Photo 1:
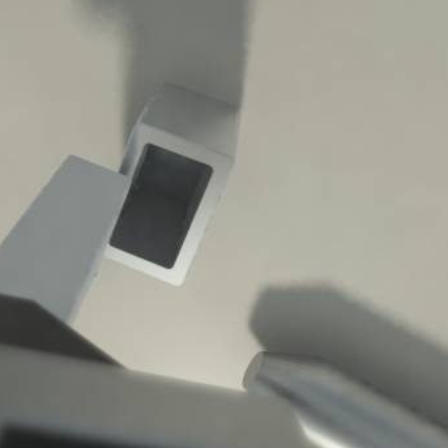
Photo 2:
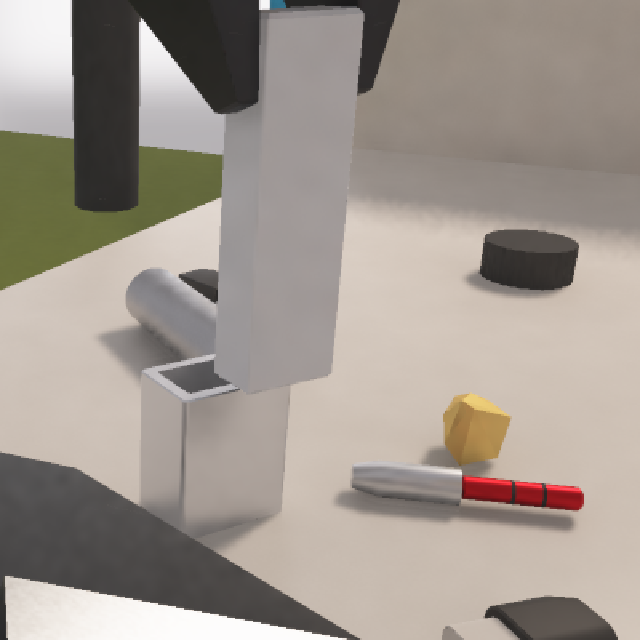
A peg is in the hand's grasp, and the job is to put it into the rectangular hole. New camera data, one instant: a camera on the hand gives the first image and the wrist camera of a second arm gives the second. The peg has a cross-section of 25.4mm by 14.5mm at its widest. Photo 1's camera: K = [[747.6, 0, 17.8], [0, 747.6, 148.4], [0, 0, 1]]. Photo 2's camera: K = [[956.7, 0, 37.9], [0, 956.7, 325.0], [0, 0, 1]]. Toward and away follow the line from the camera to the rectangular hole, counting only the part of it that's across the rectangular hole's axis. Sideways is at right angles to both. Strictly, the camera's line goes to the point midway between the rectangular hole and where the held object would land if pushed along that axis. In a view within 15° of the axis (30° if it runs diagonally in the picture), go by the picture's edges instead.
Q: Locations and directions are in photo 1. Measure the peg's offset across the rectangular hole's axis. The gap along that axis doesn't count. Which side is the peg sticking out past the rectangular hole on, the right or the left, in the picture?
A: left
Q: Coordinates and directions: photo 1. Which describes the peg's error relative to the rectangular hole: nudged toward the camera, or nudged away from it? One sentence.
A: It's nudged away from the camera.
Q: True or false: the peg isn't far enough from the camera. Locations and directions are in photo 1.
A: False
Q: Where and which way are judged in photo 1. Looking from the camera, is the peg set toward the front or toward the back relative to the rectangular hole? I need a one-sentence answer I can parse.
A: It is set toward the back.
